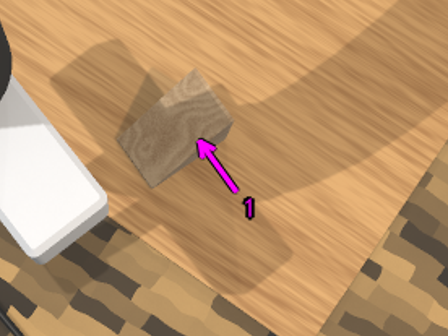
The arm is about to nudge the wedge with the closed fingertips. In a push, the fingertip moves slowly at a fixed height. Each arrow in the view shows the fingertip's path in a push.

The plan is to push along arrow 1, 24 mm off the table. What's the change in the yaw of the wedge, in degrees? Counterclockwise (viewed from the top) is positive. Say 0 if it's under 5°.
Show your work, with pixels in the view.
The push goes from (235, 190) to (200, 142).
In the view, it goes mostly up.
The center of mass is at (183, 125). Projected to the push's height, it's at (184, 121).
The push's line passes through the center of mass.
Pushing up, through the center of mass, slides it with almost no turn.
Answer: 0
